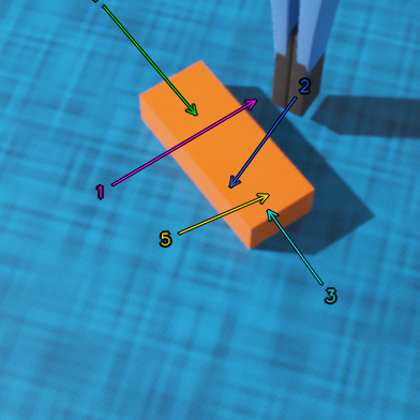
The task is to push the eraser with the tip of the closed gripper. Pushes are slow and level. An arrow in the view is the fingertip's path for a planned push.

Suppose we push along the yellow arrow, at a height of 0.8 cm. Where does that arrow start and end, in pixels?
From [179, 233] to [267, 195]

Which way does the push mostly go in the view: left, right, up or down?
right

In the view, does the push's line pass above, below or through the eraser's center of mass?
Below it

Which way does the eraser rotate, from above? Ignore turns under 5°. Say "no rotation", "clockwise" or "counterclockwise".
counterclockwise
